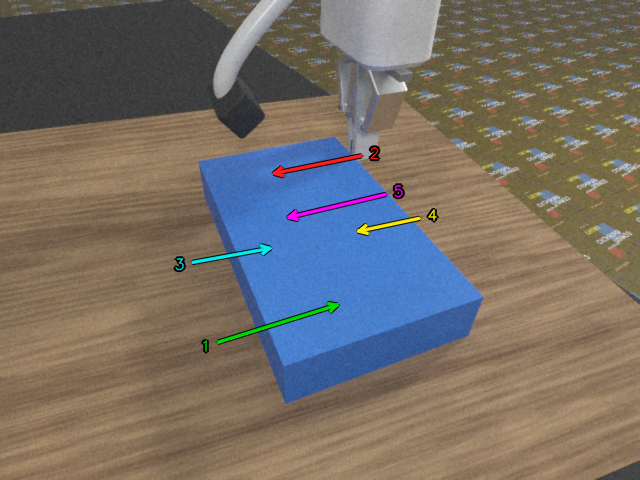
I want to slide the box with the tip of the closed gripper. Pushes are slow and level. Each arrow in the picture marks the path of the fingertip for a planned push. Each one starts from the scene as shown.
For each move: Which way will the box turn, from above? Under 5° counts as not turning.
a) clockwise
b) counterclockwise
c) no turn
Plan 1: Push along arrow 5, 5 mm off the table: b
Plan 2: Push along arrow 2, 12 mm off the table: b
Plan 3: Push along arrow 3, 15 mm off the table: c
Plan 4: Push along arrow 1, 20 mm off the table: b
